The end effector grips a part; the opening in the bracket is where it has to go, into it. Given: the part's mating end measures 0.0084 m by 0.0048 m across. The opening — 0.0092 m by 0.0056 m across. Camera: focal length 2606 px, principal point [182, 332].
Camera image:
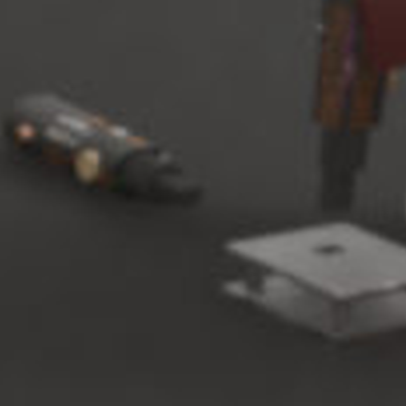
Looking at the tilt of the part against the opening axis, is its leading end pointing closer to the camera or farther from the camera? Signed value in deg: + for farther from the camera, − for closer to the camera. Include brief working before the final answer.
If it were straight, the part would be seen about 73° from end-on
It's seen about 73° from end-on
Its top leans 73 - 73 = 0°
Answer: 0
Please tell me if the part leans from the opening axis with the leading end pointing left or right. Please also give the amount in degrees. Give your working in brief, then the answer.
Leading end at [336, 207]
30 mm back along its center line: [351, 87]
If it were straight, that would be at [351, 87]
The difference has a component of 0.0 px right
At about 4.22 px/mm, that's 0.0 / 4.22 = 0.0 mm
Its top leans asin(0.0 / 30) = 0° that way
Answer: 0°
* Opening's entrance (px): [329, 250]
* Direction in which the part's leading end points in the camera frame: [-0.10, 0.93, 0.34]
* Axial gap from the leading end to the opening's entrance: 10.2 mm
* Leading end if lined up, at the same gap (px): [334, 210]
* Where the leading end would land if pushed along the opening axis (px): [331, 247]
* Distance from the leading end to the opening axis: 2.0 mm
